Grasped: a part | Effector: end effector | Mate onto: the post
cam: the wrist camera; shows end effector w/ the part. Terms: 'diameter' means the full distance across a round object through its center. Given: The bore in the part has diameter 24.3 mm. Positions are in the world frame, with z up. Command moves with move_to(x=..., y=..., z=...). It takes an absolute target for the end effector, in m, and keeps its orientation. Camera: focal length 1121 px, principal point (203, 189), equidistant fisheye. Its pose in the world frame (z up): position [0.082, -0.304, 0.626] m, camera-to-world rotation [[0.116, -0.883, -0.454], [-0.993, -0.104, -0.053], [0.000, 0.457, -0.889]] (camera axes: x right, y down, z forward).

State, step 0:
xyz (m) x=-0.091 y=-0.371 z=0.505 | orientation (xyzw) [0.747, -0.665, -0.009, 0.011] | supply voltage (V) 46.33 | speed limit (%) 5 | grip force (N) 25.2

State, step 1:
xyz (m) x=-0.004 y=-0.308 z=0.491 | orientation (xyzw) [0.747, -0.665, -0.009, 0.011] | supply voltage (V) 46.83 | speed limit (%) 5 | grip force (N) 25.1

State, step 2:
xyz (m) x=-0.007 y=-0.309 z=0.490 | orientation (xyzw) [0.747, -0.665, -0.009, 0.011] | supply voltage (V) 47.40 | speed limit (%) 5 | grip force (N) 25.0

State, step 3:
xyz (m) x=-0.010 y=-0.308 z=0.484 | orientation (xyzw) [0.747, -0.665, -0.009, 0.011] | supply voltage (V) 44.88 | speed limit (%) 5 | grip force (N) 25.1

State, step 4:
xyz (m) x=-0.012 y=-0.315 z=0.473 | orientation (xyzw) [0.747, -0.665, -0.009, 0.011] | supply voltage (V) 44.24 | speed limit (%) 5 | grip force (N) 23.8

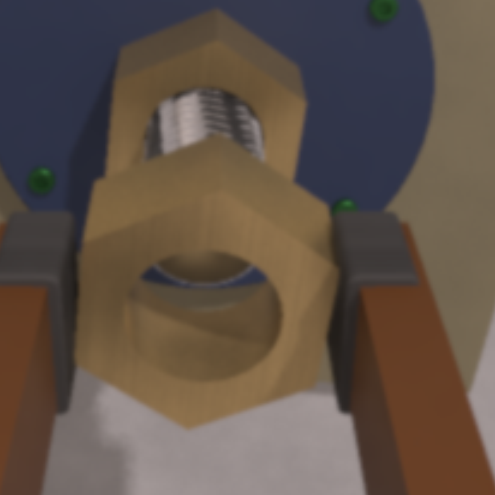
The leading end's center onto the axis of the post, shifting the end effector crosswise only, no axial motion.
move_to(x=-0.012, y=-0.315, z=0.473)
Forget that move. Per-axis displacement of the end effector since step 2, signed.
x=-0.005 y=-0.006 z=-0.017
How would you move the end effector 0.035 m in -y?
move_to(x=-0.012, y=-0.350, z=0.473)
